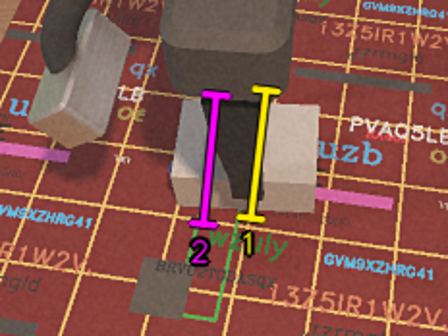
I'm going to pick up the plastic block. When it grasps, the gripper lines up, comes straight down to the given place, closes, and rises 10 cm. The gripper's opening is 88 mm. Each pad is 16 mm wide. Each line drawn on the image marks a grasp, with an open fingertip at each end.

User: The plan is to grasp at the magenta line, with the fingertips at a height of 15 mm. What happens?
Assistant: It's held firmly, and lifts cleanly.
